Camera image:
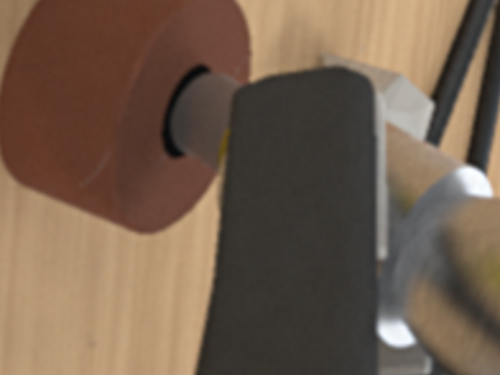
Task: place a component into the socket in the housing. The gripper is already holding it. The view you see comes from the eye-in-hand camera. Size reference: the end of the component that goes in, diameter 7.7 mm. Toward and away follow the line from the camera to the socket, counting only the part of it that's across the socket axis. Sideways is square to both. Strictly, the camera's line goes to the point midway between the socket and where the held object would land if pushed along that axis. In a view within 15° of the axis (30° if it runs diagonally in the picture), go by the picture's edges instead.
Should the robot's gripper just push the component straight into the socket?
Not yet. Swing the component's back end 9.4 deg toward the top of the picture and 12.1 deg to the far side, pivoting on its tip. Then push it straight in.
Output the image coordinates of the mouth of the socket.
(189, 111)
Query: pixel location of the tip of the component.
(202, 110)
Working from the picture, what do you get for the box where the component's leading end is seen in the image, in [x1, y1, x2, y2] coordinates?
[169, 70, 233, 150]
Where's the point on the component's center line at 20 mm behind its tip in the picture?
(366, 213)
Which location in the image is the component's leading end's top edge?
(221, 72)
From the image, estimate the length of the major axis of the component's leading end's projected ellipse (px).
87
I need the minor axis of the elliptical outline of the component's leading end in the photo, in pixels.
53
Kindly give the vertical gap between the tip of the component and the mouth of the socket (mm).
1.1
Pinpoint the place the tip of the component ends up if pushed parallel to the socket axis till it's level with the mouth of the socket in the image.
(191, 107)
